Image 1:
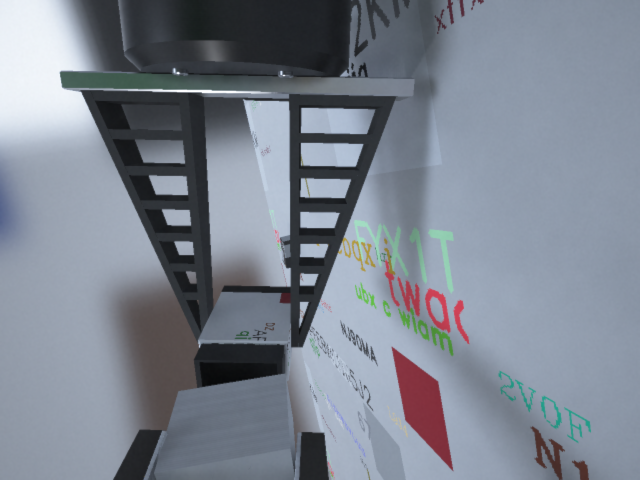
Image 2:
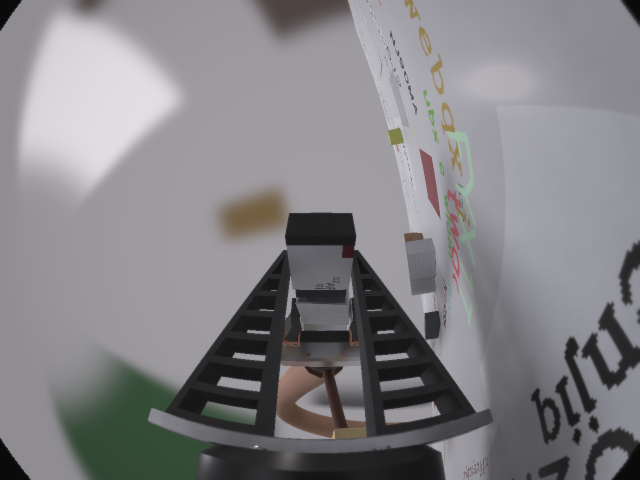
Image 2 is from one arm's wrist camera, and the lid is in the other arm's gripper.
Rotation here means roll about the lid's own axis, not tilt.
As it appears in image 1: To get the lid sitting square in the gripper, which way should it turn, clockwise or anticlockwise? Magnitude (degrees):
Clockwise, 6.6°
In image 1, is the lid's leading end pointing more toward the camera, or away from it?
Away
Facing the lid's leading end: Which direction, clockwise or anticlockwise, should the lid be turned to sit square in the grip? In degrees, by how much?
Anticlockwise, 6.6°
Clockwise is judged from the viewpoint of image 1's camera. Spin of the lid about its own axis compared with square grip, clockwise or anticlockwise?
Anticlockwise
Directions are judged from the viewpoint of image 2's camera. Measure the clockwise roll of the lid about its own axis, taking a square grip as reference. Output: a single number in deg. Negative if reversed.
6.6
